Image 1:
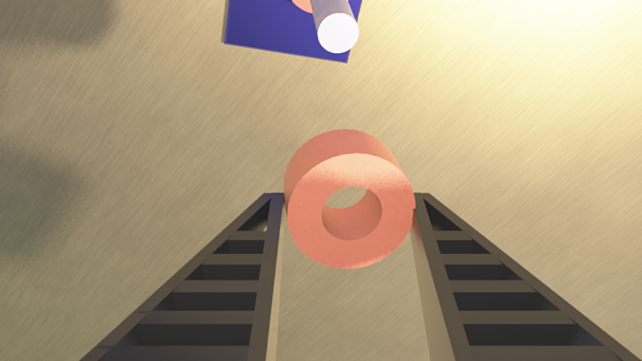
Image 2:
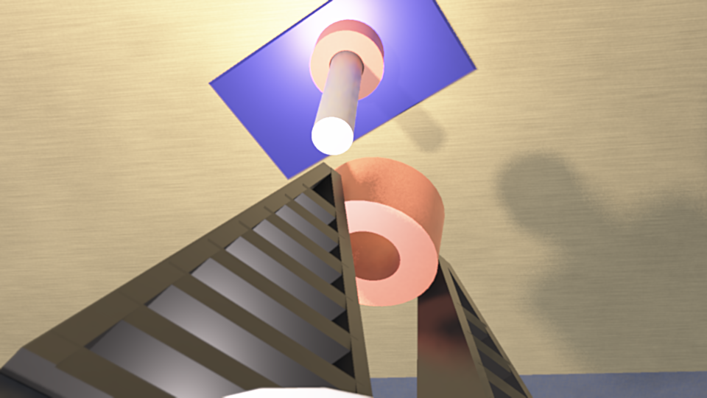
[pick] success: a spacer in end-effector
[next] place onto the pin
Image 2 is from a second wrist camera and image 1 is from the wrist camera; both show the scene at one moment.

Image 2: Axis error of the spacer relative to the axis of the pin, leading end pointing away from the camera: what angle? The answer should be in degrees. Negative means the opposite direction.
-7
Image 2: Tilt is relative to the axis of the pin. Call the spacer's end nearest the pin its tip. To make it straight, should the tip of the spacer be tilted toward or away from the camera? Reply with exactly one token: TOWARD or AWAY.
AWAY
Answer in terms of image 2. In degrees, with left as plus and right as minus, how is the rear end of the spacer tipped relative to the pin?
+8°
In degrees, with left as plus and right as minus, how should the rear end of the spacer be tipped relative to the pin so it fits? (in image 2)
-8°
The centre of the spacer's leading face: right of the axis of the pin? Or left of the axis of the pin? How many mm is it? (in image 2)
Right, 12 mm
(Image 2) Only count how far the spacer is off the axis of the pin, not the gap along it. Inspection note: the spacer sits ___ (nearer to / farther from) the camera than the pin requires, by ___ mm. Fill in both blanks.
Nearer to, 9 mm
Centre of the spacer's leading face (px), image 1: (341, 183)
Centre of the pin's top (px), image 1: (338, 33)
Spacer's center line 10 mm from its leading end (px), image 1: (349, 207)
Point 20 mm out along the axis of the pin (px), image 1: (348, 66)
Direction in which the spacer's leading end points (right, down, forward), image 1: [-0.12, -0.42, 0.90]
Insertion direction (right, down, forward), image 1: [-0.09, -0.57, 0.82]
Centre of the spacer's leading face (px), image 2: (380, 209)
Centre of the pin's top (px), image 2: (332, 136)
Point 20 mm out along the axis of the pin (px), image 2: (324, 176)
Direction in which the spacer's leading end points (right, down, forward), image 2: [0.21, -0.60, 0.78]
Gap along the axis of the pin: 44 mm
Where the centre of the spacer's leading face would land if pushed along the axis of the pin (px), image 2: (385, 110)
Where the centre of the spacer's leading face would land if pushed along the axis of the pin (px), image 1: (321, 86)
